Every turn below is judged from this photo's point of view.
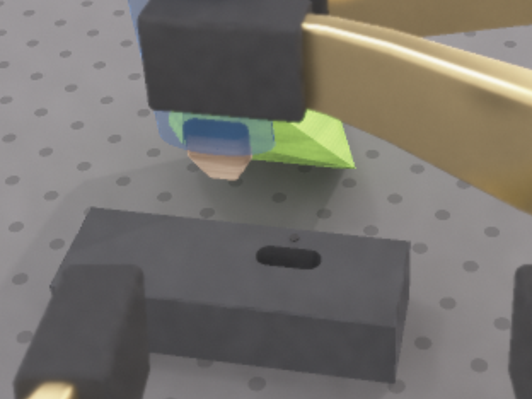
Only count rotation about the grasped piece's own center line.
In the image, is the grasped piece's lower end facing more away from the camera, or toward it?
Away
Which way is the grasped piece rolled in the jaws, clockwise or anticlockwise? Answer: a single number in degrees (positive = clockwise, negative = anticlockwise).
0
